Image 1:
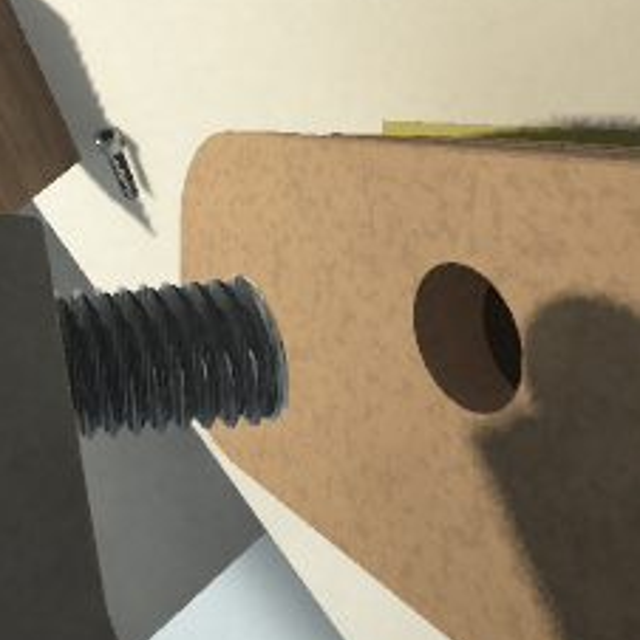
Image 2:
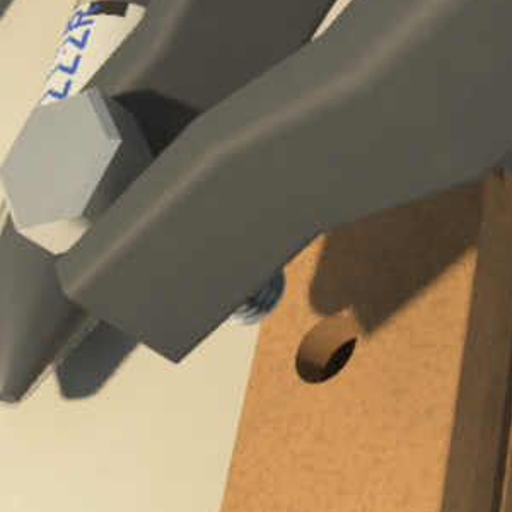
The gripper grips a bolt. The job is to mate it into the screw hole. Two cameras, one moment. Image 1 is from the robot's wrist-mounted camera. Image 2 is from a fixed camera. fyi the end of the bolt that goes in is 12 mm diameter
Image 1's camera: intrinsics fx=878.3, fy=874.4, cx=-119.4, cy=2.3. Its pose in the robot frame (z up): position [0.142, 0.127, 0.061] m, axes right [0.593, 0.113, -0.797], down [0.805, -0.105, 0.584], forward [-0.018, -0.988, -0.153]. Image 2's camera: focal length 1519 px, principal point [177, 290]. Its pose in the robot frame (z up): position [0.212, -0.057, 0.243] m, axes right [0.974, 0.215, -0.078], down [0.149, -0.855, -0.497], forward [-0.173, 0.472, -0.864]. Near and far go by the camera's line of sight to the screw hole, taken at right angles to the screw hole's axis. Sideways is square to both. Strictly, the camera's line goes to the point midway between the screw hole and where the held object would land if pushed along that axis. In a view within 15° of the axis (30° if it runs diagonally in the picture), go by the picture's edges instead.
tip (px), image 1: [260, 345]
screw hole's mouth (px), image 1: [463, 336]
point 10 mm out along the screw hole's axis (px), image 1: [355, 336]
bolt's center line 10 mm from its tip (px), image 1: [141, 357]
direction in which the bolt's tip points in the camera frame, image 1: [0.99, -0.11, -0.02]
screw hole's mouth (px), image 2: [325, 349]
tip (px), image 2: [254, 291]
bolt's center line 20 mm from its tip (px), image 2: [177, 239]
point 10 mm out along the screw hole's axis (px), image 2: [286, 319]
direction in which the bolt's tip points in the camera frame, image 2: [0.59, 0.37, 0.72]
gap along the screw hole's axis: 0.019 m
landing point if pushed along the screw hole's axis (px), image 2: [329, 348]
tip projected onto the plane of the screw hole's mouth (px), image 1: [464, 345]
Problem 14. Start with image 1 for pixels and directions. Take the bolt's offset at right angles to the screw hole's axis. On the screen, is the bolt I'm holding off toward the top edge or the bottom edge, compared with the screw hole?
bottom
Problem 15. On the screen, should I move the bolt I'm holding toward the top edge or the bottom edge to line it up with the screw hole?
top
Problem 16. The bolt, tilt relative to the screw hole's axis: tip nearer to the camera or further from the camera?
nearer
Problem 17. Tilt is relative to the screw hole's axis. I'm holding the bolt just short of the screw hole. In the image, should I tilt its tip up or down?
Down
